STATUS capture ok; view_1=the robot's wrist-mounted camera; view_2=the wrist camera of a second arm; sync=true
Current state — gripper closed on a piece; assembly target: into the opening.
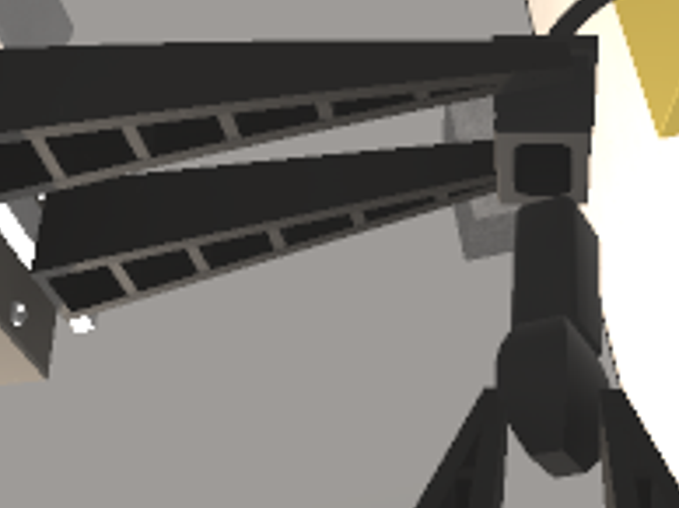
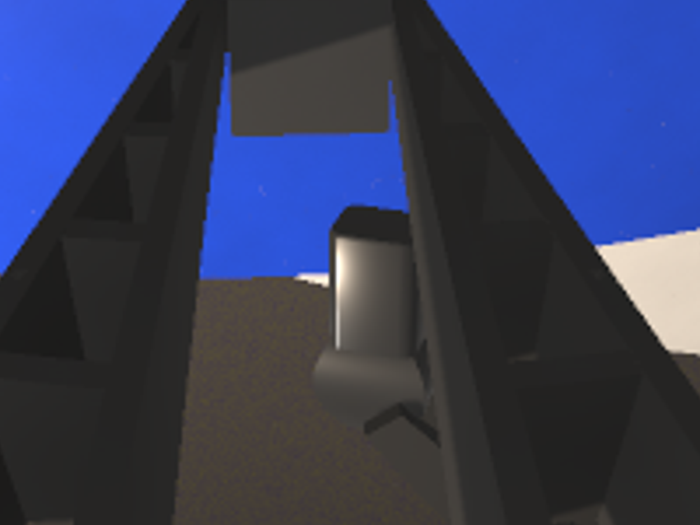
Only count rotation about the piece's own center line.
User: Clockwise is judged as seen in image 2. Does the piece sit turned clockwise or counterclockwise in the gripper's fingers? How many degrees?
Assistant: clockwise, 23°
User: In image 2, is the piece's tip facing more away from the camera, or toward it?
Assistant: toward
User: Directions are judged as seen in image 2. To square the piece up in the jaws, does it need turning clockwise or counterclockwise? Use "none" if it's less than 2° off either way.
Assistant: counterclockwise
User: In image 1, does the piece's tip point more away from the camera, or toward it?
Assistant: away
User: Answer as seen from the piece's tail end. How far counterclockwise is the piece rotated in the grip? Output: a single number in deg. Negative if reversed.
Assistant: 23
